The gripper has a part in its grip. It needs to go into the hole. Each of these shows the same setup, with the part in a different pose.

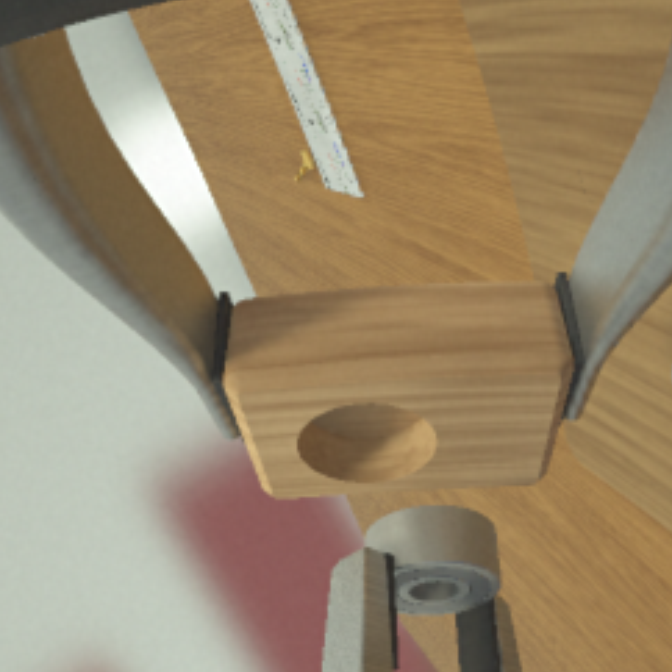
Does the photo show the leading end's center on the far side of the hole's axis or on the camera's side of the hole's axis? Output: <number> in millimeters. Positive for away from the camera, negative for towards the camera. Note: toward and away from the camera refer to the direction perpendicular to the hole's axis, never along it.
9.0
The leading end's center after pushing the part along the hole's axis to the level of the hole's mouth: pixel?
[426, 475]

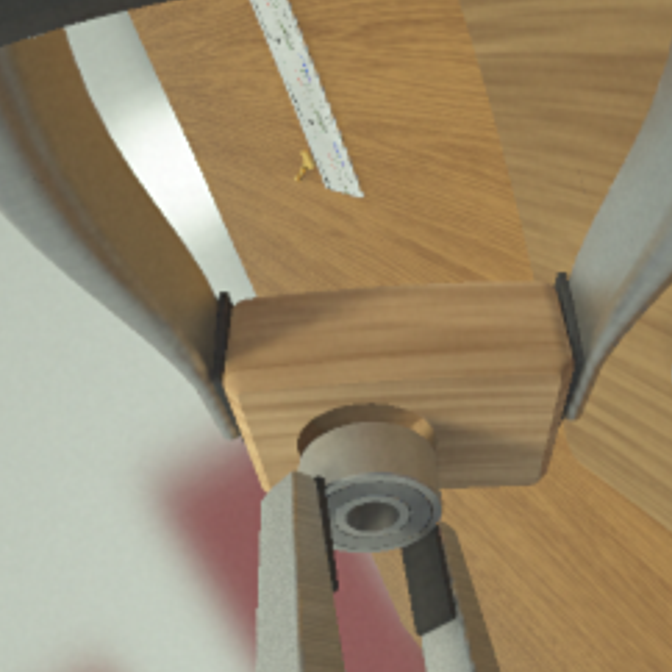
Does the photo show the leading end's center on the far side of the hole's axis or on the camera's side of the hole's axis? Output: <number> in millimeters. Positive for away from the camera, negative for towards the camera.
0.0
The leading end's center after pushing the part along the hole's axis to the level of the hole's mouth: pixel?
[366, 446]

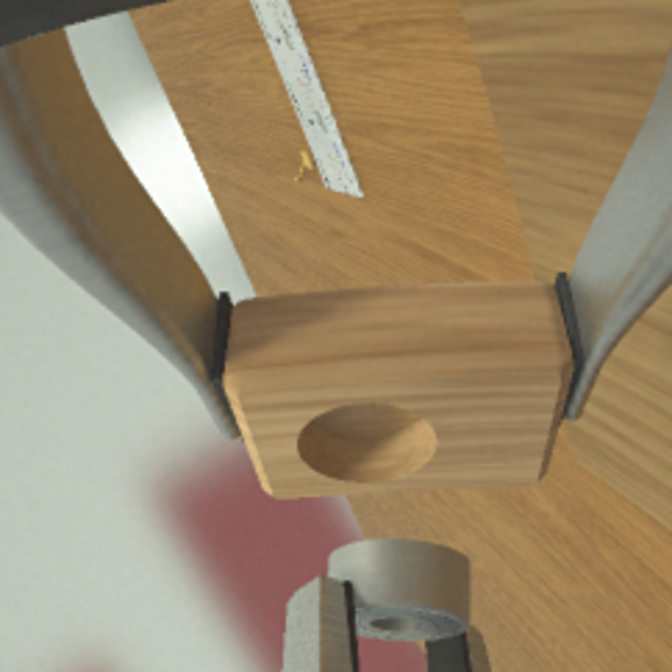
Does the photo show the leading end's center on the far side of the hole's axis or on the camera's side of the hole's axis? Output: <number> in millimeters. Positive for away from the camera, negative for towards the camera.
3.3
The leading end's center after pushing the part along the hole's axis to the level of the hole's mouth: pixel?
[395, 457]
